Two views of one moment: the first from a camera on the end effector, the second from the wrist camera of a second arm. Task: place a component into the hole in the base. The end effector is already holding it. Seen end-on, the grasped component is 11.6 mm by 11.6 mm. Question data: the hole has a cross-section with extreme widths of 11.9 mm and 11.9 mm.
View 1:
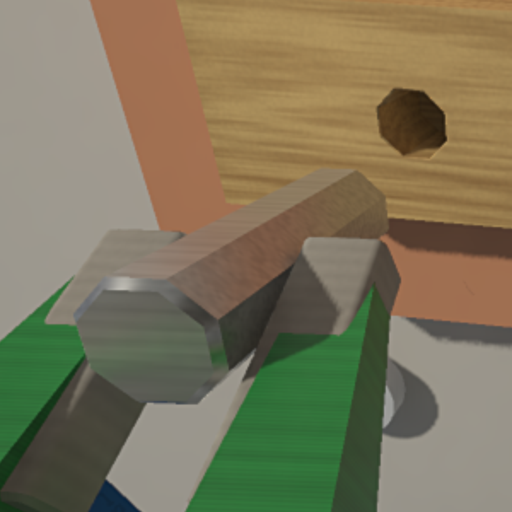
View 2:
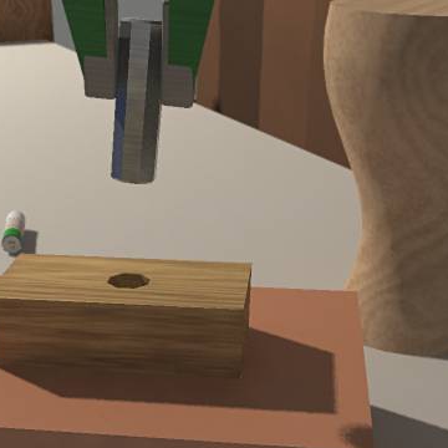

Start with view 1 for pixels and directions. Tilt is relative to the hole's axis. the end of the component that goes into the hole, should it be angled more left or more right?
right
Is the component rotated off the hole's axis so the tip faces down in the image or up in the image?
Down
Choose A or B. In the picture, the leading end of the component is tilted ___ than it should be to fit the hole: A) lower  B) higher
A
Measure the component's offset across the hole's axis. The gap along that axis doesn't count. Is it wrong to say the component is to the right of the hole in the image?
No
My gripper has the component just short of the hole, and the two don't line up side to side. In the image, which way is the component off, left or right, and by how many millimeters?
Right, 2 mm
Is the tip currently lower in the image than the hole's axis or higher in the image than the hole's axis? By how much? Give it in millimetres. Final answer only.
Lower, 4 mm
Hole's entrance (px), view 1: (412, 124)
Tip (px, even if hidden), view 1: (346, 209)
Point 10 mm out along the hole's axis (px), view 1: (387, 140)
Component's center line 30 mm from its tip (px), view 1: (212, 302)
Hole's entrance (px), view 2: (129, 280)
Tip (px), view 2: (133, 180)
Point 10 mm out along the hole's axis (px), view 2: (128, 246)
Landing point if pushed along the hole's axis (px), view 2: (136, 285)
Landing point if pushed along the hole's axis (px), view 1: (429, 148)
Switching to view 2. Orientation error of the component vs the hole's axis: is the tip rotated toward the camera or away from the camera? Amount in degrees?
Toward, 4.1°
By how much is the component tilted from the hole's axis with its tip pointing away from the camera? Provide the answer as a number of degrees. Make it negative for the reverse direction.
-4.1
